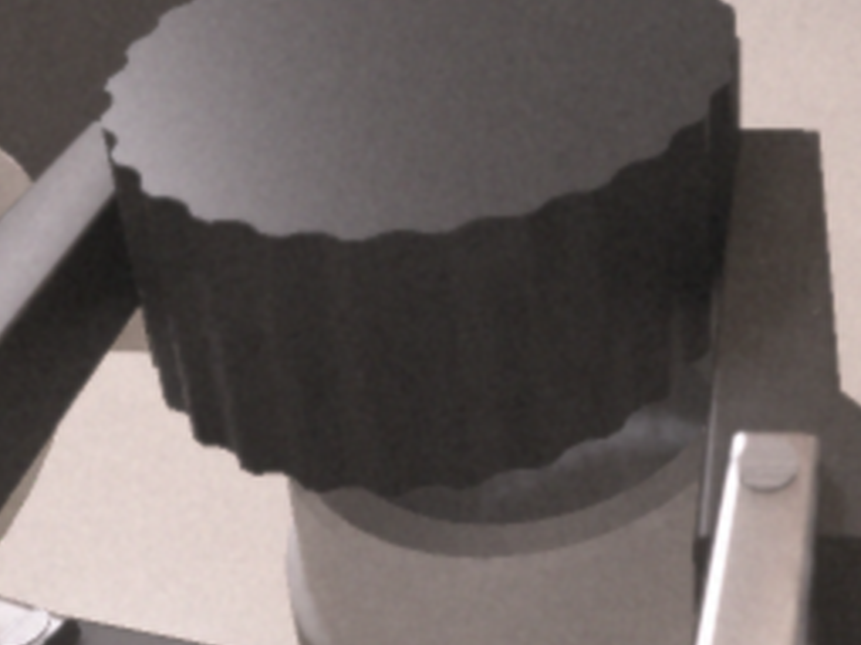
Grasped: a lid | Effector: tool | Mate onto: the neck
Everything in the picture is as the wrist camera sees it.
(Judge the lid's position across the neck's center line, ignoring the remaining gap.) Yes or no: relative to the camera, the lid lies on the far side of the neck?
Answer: Yes

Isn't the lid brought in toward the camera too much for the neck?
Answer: No

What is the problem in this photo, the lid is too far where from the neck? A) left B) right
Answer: A

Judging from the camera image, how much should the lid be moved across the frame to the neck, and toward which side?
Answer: 6 mm toward the right
